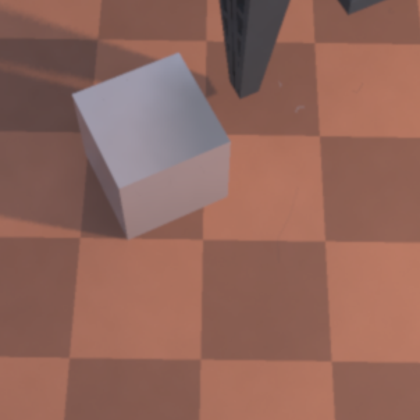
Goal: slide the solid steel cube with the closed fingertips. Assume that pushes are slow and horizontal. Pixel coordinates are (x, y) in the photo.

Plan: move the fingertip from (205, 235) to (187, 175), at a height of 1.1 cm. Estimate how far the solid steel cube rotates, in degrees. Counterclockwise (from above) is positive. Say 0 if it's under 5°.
8
